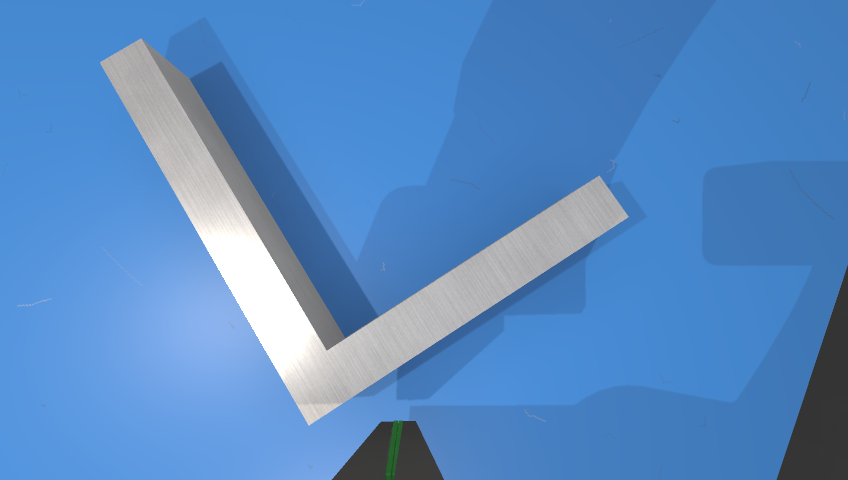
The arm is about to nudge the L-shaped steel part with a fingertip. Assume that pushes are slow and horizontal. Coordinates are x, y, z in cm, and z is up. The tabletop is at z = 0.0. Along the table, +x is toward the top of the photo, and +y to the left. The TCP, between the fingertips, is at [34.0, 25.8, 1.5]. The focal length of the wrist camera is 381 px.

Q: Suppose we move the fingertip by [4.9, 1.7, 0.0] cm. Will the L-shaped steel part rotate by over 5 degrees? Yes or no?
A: No
